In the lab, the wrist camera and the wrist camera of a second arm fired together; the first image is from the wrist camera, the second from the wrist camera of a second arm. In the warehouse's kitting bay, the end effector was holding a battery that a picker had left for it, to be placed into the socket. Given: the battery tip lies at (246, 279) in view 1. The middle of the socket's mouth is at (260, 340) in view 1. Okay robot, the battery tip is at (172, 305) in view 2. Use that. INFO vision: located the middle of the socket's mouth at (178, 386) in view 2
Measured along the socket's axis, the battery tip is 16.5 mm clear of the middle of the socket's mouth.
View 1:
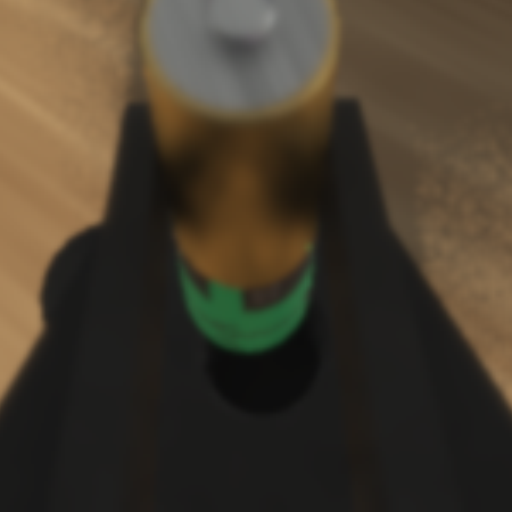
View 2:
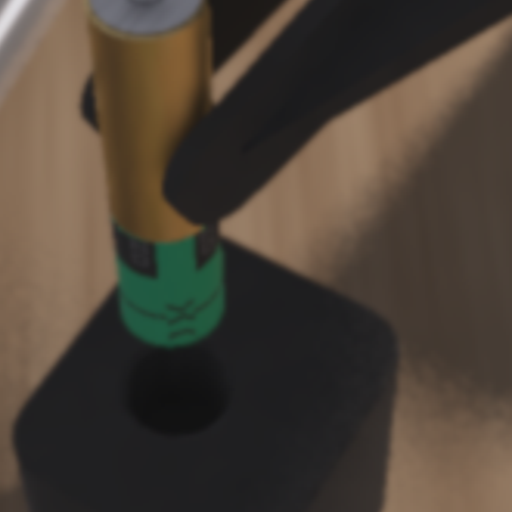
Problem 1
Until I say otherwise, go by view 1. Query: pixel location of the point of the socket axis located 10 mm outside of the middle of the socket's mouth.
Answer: (253, 305)

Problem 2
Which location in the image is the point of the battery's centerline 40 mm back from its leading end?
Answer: (240, 56)

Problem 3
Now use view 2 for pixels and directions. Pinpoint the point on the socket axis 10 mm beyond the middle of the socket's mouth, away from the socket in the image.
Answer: (174, 338)

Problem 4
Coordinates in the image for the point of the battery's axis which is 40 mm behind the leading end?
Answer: (148, 26)

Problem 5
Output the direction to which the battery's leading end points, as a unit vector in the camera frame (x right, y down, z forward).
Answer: [0.01, 0.66, 0.75]

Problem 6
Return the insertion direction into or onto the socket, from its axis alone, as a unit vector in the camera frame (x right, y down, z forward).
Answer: [0.01, 0.59, 0.80]

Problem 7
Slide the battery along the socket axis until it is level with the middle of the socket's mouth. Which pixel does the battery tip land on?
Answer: (179, 386)

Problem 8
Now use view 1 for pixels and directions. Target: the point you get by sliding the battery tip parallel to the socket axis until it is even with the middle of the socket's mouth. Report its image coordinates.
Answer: (260, 341)

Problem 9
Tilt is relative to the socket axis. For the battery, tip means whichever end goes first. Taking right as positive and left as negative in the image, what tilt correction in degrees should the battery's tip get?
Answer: 3°

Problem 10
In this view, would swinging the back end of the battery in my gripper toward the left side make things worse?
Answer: No

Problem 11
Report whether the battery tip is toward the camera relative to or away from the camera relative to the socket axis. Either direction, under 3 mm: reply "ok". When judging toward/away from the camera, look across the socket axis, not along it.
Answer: ok

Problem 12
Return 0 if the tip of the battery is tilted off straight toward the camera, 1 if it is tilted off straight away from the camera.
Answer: 1

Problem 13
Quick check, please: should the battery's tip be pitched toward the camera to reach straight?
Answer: Yes
